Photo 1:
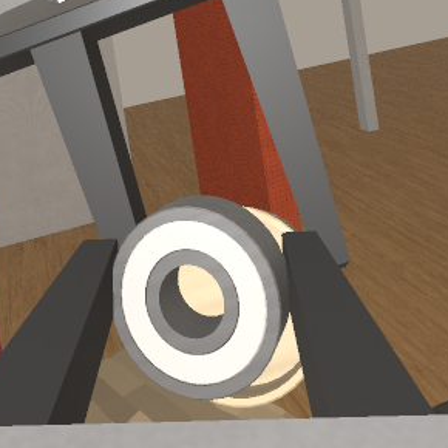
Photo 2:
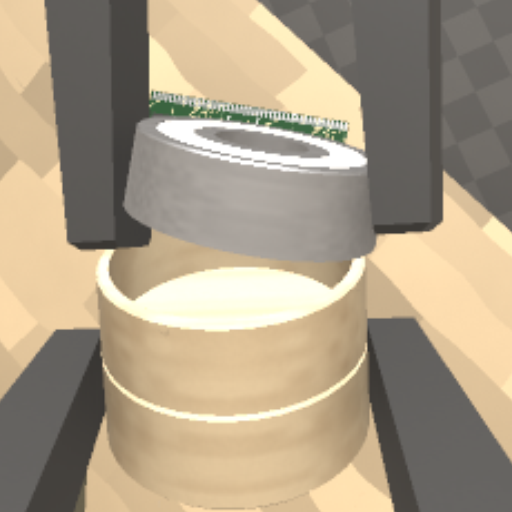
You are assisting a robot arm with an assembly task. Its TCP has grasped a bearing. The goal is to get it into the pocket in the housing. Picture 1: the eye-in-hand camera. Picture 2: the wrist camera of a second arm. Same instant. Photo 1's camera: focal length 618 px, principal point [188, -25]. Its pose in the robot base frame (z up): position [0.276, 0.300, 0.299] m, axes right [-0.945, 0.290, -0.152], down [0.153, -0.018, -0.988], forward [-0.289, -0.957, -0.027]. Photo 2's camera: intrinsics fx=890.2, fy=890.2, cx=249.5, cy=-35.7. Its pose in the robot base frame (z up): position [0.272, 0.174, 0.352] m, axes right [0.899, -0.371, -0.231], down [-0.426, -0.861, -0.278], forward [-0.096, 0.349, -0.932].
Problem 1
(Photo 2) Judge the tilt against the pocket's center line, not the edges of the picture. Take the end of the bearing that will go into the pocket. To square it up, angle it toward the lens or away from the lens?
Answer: Away from the lens

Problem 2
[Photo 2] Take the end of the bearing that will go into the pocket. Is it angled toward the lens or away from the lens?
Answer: Toward the lens

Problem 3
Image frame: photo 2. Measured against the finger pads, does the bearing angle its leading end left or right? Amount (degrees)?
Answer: left, 16.2°

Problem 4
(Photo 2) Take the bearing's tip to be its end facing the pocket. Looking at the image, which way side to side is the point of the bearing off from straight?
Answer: Left

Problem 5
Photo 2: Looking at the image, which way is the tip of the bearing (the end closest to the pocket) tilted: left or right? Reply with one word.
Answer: left

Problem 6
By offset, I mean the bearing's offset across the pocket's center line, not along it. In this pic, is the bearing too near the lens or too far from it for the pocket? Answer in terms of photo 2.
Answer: Too near

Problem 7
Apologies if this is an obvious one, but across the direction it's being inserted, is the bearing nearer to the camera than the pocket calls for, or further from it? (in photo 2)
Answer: nearer
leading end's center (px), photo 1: [207, 282]
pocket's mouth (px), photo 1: [235, 301]
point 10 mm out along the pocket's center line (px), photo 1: [227, 307]
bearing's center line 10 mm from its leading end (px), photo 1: [191, 301]
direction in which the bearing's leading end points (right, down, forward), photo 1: [0.33, 0.12, 0.94]
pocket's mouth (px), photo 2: [230, 254]
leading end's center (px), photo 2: [249, 220]
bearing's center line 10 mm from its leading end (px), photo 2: [261, 143]
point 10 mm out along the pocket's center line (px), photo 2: [227, 184]
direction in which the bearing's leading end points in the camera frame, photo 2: [-0.16, 0.99, -0.04]
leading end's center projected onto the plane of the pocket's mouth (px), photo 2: [251, 271]
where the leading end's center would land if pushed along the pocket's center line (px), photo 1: [213, 279]

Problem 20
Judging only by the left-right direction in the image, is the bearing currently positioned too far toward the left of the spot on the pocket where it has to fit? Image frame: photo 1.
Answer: Yes

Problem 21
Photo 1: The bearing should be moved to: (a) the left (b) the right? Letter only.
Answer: b
